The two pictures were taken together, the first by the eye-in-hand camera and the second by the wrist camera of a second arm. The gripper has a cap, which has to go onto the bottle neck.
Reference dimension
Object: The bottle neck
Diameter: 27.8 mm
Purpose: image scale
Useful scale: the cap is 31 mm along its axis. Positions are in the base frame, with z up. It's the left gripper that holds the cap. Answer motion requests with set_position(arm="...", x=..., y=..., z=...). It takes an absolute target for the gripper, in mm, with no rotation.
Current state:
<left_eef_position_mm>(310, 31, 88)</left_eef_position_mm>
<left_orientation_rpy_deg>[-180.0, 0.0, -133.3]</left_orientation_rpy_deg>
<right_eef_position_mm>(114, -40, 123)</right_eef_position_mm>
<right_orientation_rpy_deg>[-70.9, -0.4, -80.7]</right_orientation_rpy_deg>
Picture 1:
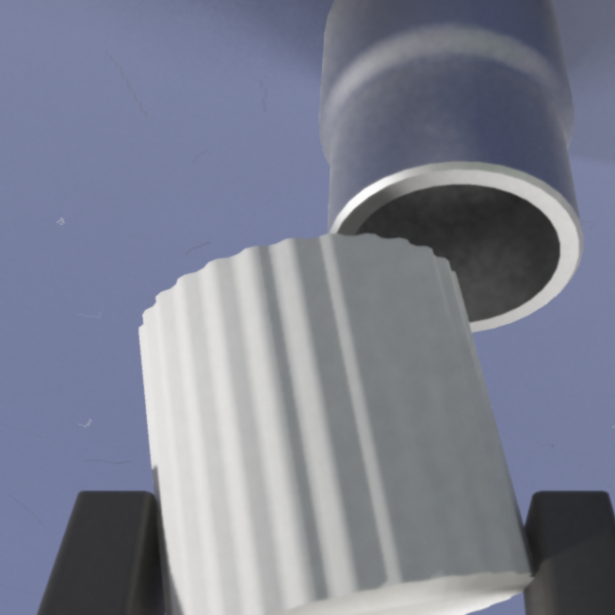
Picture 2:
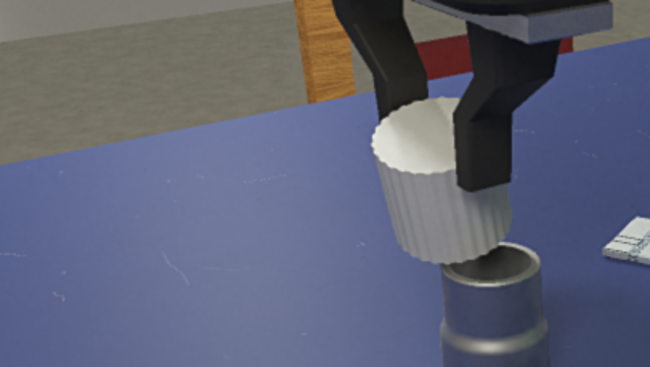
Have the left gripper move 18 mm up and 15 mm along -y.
set_position(arm="left", x=310, y=16, z=106)

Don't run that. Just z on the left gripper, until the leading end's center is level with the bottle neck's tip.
set_position(arm="left", x=310, y=31, z=82)

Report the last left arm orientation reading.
[-180.0, 0.0, -133.3]
